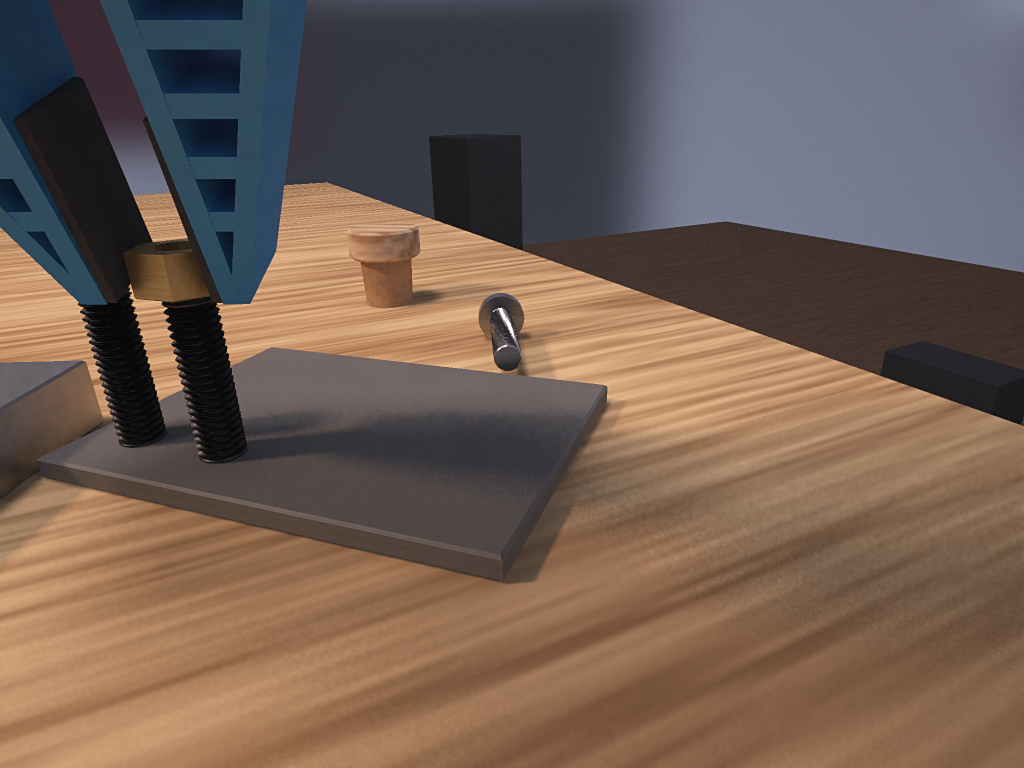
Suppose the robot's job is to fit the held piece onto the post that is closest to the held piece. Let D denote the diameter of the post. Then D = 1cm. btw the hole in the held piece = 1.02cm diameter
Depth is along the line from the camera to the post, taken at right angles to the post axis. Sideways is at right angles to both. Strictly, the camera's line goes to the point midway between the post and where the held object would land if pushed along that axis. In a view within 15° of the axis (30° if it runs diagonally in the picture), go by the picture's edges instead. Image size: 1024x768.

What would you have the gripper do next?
It's lined up and straight, so slide it straight on.
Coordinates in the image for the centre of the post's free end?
(189, 297)
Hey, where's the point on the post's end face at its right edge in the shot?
(216, 294)
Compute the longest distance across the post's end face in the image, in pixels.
55 px
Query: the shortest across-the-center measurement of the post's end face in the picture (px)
11 px
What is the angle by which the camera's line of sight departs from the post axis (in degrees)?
77 degrees
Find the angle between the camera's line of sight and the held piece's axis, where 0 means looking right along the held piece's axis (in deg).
78 degrees
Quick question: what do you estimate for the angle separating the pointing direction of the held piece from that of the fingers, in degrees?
20 degrees
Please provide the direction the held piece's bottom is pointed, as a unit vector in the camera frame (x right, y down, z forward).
[0.02, 0.92, 0.39]
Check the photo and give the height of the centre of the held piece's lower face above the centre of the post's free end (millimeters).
1.4 mm
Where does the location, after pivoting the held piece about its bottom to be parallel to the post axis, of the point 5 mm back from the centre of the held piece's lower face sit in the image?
(182, 264)
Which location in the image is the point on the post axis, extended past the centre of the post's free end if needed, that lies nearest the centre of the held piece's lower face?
(187, 290)
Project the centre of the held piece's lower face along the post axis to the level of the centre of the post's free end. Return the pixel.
(189, 297)
